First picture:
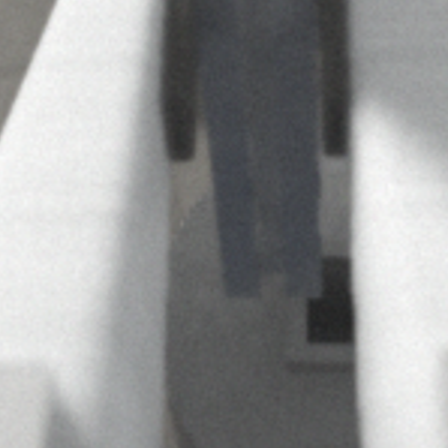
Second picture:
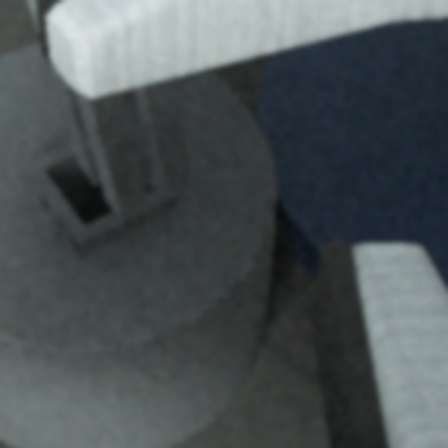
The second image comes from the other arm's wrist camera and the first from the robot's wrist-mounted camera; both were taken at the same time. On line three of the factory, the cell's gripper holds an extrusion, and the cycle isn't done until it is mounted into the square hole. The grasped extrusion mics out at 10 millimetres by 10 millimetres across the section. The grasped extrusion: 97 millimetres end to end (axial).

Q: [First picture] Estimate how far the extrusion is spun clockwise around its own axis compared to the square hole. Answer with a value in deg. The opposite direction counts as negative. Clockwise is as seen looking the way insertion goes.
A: -1

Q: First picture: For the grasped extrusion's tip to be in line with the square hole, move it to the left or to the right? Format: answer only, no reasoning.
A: Right

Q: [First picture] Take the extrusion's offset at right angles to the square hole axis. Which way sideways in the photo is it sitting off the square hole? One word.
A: left

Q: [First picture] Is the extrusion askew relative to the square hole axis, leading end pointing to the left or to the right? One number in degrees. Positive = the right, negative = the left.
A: 1

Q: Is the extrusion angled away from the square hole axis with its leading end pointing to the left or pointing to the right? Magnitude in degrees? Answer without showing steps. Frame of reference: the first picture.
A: Right, 1°

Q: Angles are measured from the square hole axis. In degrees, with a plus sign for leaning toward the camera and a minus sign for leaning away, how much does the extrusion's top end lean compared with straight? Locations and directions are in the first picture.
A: -8°

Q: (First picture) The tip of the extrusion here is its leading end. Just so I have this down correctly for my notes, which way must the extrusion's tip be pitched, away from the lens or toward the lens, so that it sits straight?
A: Away

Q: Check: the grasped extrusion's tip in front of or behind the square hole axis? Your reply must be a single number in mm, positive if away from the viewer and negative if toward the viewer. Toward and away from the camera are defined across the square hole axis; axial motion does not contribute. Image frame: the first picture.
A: 0
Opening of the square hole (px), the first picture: [354, 299]
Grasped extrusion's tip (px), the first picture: [275, 256]
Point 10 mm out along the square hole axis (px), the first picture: [356, 259]
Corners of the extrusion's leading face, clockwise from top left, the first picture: [230, 217], [322, 216], [322, 296], [225, 298]
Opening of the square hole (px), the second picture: [99, 179]
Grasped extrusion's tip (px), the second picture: [135, 170]
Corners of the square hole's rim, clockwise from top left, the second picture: [43, 169], [113, 134], [155, 189], [84, 226]
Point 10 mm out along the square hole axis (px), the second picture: [95, 131]
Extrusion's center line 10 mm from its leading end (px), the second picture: [124, 125]
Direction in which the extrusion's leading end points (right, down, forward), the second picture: [0.12, 0.42, 0.90]
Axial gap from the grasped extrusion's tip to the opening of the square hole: 11 mm
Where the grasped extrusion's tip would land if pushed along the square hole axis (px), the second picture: [138, 224]
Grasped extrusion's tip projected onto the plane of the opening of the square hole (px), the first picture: [276, 302]

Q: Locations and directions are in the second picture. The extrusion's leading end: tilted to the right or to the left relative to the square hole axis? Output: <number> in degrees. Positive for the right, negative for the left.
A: 6

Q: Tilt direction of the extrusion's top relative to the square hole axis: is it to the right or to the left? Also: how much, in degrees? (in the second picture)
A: Left, 6°
